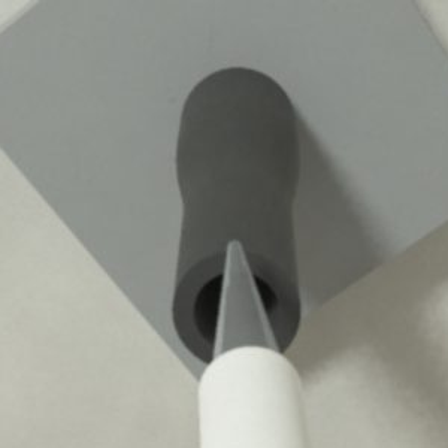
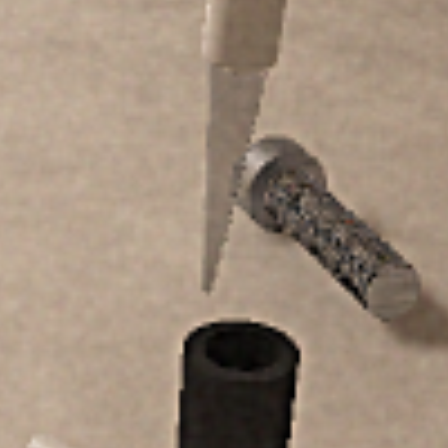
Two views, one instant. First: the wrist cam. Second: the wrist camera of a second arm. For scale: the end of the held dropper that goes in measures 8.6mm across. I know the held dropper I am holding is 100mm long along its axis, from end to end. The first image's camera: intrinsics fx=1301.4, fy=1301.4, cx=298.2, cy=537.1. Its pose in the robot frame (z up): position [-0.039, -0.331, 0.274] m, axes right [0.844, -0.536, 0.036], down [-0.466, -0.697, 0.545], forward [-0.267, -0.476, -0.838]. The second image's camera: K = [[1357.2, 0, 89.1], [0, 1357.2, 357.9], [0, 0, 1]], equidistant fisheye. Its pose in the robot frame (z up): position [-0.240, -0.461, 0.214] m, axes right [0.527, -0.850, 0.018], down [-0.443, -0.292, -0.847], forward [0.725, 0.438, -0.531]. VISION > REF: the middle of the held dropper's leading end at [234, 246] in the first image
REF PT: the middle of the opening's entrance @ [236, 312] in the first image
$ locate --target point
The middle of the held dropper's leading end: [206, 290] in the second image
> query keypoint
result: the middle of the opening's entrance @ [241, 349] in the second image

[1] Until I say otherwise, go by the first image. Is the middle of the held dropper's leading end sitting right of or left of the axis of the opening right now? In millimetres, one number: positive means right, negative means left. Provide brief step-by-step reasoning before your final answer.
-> Tip at [234, 246], opening at [236, 312]
Gap along the axis ≈ 4.6 mm
Pushed straight in, it lands at [234, 234]
Its miss has a component of 2.8 px left
Scale that way ≈ 7.4 px/mm
Offset = 2.8 / 7.4 = 0.4 mm
=> -0.4

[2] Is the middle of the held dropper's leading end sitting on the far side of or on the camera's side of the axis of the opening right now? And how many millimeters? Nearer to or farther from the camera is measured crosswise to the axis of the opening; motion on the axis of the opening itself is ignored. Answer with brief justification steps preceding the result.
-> The first image: tip at [234, 246], opening at [236, 312]
The second image: tip at [206, 290], opening at [241, 349]
Let g be the gap along the axis, d the offset away from the first image's camera, and s the offset to the right in the first image
s ≈ -0.4 mm
In the first image it looks -8.4 mm out along the axis: 0.39 g + 0.92 d = -8.4
In the second image it looks 8.8 mm out along the axis: 0.85 g - 0.44 d + 0.27 s = 8.8
Solving: g = 4.7 mm, d = -11.1 mm
=> 11.1 mm to the camera's side

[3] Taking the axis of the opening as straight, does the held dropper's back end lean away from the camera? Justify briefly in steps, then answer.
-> If it were straight, the held dropper would be seen about 20° from end-on
It's seen about 23° from end-on
Its back end leans 23 - 20 = 3° away from the camera, so its tip points towards the camera
=> yes
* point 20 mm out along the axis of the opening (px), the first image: [236, 376]
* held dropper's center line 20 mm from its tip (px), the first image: [242, 314]
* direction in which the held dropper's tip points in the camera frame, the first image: [-0.08, -0.58, 0.81]
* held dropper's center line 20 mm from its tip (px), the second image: [223, 174]
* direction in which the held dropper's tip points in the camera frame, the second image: [-0.08, 0.83, 0.55]
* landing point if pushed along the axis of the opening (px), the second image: [205, 315]
